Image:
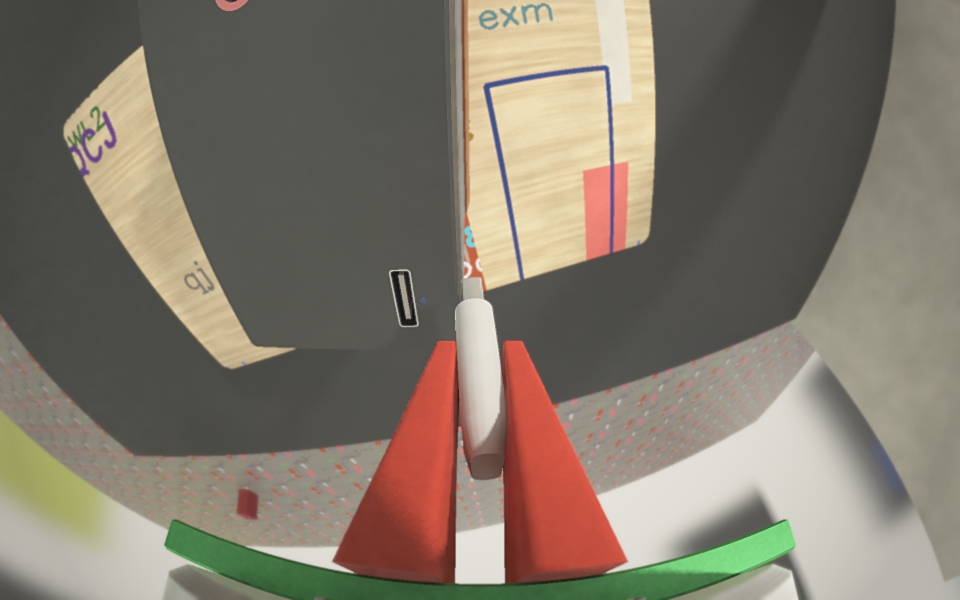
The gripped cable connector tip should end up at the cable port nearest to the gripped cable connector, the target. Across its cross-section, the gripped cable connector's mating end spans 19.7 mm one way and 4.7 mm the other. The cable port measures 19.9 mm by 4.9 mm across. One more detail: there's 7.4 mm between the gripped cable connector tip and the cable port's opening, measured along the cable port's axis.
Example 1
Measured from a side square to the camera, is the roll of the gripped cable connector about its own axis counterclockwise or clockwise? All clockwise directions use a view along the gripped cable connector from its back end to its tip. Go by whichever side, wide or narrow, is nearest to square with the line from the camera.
Clockwise

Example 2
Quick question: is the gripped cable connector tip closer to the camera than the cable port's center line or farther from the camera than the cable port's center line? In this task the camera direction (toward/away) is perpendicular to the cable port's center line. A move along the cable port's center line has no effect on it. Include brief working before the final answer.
Tip at (471, 306), cable port at (404, 300)
Gap along the axis ≈ 7.4 mm
Pushed straight in, it lands at (471, 288)
Its miss has a component of 18.4 px closer to the camera
Scale that way ≈ 2.84 px/mm
Offset = 18.4 / 2.84 = 6.5 mm
Final answer: Closer

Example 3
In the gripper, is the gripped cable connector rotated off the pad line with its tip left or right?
Left

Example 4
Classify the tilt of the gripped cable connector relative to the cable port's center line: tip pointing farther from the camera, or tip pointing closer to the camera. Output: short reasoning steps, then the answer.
If it were straight, the gripped cable connector would be seen about 42° from end-on
It's seen about 46° from end-on
Its back end leans 46 - 42 = 4° farther from the camera, so its tip points closer to the camera
Final answer: Closer
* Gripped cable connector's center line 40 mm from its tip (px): (486, 463)
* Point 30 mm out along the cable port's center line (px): (388, 391)
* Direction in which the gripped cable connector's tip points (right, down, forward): [-0.08, -0.70, 0.71]
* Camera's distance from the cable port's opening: 9.9 cm
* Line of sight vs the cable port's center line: 42°
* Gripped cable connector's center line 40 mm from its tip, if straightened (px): (474, 458)
